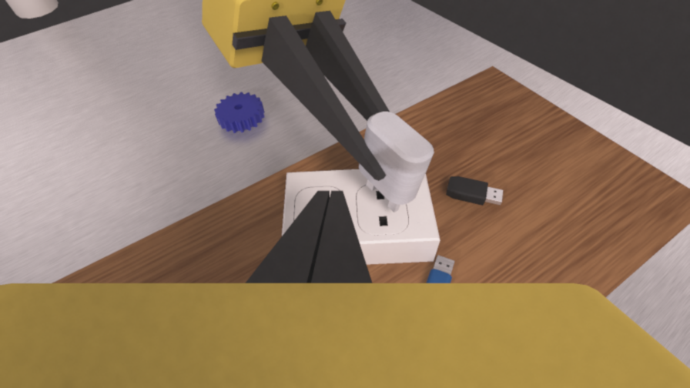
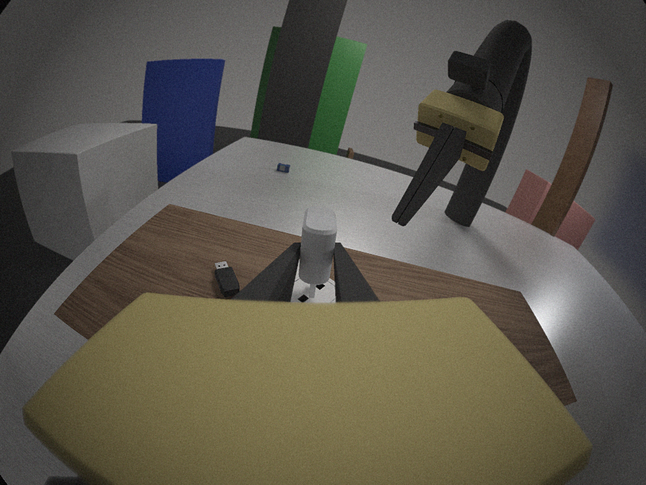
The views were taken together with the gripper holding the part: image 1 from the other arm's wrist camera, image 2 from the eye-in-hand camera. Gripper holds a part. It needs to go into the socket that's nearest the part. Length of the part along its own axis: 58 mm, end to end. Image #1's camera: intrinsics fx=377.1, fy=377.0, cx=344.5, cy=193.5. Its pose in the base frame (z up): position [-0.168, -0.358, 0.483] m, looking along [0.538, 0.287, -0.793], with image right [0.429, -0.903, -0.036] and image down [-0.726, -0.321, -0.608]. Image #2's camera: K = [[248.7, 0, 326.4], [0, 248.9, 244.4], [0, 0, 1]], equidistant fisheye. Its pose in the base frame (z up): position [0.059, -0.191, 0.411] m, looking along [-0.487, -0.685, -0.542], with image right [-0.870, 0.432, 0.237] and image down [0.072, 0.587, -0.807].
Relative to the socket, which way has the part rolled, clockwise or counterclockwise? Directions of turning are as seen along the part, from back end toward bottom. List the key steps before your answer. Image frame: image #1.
Across its bottom, its midline runs from [368, 184] to [396, 211]
Matched to the socket, that would run from [379, 181] to [383, 214]
So it's rolled about 36° counterclockwise
=> counterclockwise

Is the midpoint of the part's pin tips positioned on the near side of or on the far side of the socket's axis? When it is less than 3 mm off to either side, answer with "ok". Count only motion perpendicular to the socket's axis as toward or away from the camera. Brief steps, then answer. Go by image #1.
Image #1: bottom at [381, 197], socket at [381, 207]
Image #2: bottom at [312, 286], socket at [311, 292]
Let g be the gap along the axis, d the offset away from image #1's camera, and s the offset to the right in image #1
s ≈ -0.4 mm
In image #1 it looks 6.7 mm out along the axis: 0.58 g + 0.81 d = 6.7
In image #2 it looks 4.5 mm out along the axis: 0.72 g - 0.56 d + 0.41 s = 4.5
Solving: g = 8.3 mm, d = 2.3 mm
=> ok

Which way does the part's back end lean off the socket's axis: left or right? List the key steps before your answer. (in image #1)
Bottom at [381, 197]
50 mm back along its center line: [397, 144]
If it were straight, that would be at [385, 145]
The difference has a component of 11.8 px right
At about 1.76 px/mm, that's 11.8 / 1.76 = 6.7 mm
Its back end leans asin(6.7 / 50) = 8° that way, so its bottom points left
=> right

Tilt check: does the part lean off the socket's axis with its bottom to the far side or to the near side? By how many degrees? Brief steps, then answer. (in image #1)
If it were straight, the part would be seen about 37° from end-on
It's seen about 39° from end-on
Its back end leans 39 - 37 = 2° to the far side, so its bottom points to the near side
=> 2° to the near side

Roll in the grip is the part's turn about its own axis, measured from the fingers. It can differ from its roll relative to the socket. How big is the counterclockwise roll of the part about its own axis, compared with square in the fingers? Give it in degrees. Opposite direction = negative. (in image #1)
1
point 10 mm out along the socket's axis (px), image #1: [382, 199]
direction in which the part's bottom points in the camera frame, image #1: [-0.10, 0.62, 0.78]
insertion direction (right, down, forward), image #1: [0.04, 0.61, 0.79]
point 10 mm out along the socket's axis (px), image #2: [314, 283]
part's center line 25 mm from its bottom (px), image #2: [315, 259]
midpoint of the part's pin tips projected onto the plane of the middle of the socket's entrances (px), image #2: [310, 293]
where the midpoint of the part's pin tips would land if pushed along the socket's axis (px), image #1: [381, 204]

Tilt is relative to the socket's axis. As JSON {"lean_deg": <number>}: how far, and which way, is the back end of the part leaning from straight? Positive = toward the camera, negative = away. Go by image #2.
{"lean_deg": -3}

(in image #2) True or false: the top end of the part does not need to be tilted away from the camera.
True

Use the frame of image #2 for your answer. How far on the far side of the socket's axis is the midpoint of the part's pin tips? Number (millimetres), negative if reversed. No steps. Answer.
-2.1
